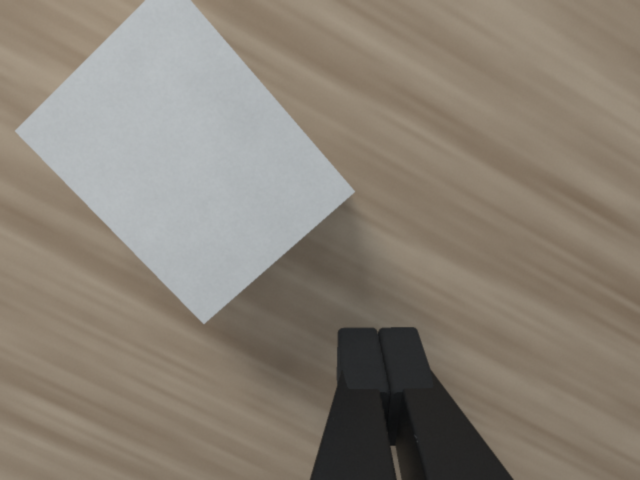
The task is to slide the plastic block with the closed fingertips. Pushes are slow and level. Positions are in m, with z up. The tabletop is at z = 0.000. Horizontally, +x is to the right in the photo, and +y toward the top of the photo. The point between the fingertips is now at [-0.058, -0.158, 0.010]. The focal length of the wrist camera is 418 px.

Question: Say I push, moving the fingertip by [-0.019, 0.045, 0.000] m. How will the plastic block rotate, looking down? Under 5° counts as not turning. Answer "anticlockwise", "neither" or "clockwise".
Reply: anticlockwise

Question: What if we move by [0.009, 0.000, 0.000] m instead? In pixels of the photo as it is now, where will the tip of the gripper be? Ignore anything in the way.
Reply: [410, 353]
